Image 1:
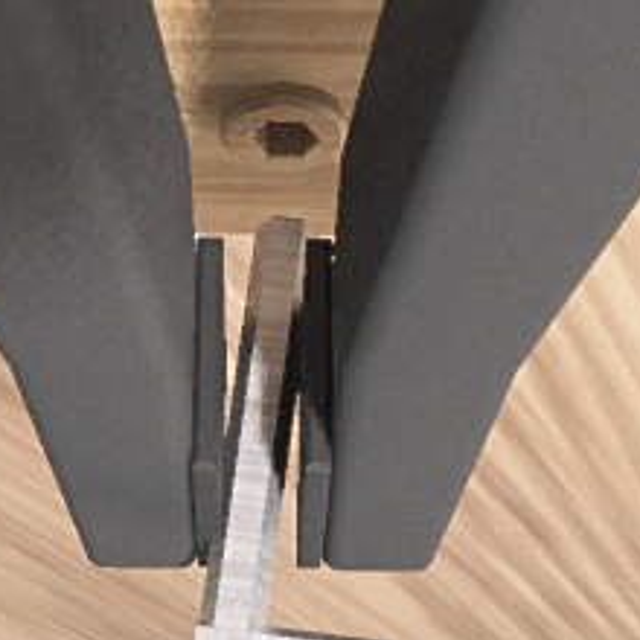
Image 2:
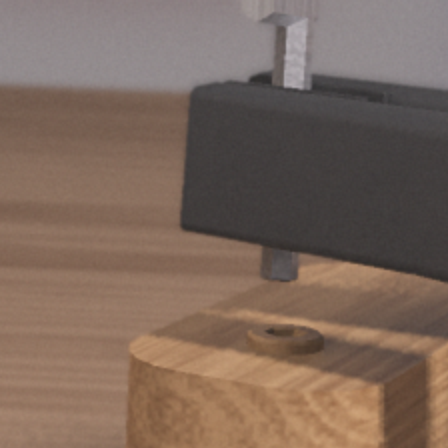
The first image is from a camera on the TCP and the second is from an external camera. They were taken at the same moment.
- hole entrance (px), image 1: [283, 140]
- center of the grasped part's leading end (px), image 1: [288, 228]
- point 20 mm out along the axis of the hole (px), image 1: [280, 411]
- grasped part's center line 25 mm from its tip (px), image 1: [238, 577]
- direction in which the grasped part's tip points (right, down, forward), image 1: [0.14, -0.98, 0.17]
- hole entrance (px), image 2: [285, 332]
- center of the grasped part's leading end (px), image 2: [278, 280]
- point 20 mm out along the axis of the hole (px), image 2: [297, 158]
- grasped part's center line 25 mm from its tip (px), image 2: [293, 55]
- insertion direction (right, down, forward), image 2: [-0.03, 0.95, 0.32]
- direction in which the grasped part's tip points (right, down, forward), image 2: [-0.05, 0.98, 0.19]
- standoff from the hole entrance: 6.0 mm
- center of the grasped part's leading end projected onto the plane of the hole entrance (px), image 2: [275, 331]
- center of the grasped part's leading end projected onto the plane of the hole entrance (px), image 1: [289, 149]
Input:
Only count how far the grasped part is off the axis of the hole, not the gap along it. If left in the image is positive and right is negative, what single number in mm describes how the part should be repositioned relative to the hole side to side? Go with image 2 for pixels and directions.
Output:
-1.2 mm
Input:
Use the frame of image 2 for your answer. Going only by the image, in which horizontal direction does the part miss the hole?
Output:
Leftward
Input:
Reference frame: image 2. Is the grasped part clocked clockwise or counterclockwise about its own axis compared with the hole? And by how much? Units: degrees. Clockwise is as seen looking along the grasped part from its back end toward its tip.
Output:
0°
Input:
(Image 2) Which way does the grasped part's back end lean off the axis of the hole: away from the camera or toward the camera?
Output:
away
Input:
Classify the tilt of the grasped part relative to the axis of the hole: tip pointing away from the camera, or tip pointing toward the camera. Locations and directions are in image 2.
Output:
toward
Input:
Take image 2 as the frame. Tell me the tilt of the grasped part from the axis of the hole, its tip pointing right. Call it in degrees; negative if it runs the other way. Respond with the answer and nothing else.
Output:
0
